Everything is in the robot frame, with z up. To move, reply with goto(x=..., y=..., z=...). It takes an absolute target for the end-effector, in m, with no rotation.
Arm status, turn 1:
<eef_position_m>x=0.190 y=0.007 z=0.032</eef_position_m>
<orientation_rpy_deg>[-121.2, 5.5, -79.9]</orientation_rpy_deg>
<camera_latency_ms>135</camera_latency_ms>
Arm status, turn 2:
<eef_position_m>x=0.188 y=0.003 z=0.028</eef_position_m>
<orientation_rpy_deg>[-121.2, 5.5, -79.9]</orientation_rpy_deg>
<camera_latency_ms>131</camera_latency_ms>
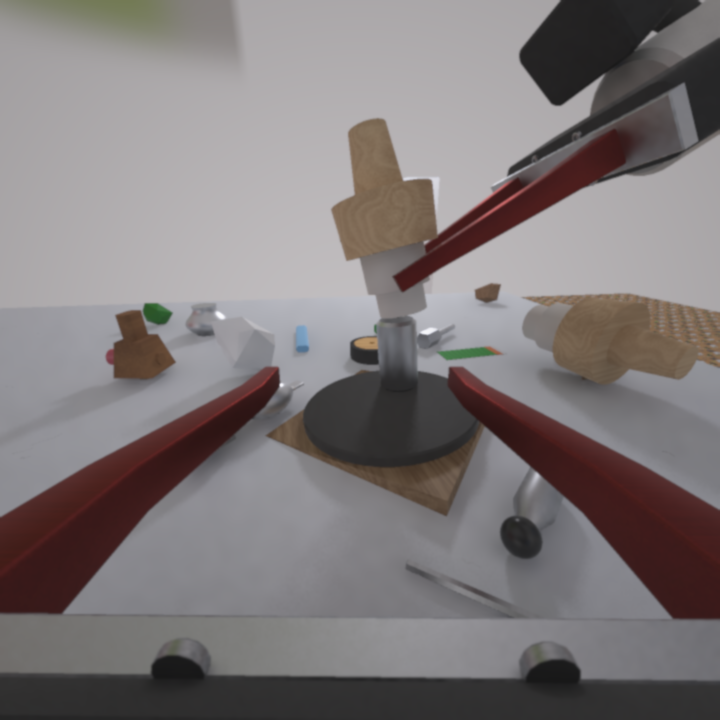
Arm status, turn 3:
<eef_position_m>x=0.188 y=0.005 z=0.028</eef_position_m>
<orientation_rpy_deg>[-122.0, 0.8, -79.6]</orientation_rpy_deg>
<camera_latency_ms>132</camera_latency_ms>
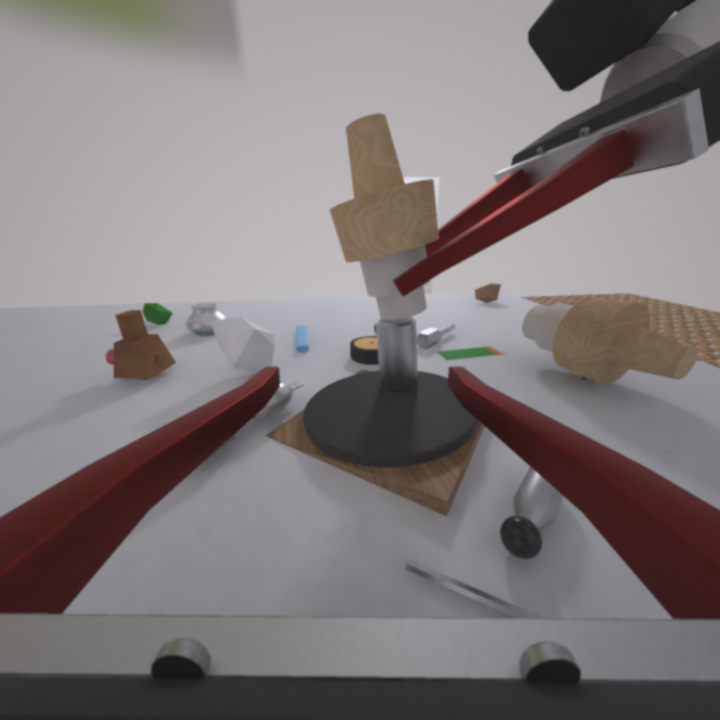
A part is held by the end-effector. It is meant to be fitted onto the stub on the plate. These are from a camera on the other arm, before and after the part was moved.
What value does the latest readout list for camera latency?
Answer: 132 ms
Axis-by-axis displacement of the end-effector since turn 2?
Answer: x=0.000 y=0.002 z=0.000
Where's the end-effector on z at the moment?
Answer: 0.028
